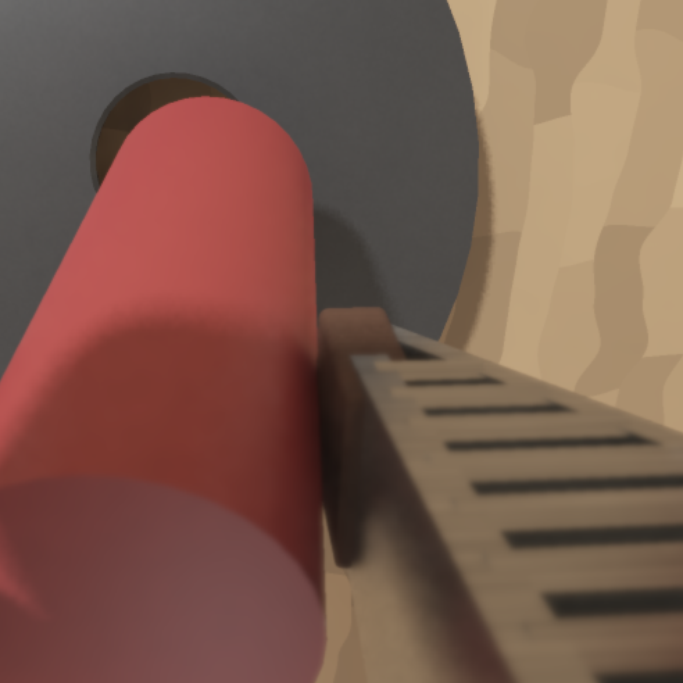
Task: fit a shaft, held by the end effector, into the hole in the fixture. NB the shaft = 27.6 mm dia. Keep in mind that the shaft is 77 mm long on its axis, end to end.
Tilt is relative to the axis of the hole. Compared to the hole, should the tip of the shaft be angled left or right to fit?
Left.
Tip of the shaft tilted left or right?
Right
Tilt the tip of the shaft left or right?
Left
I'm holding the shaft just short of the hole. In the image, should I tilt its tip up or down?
Down
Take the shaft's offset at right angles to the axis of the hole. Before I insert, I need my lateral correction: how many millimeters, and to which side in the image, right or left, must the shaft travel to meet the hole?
5.1 mm, left
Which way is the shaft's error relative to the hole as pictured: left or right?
Right
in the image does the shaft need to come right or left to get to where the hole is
left
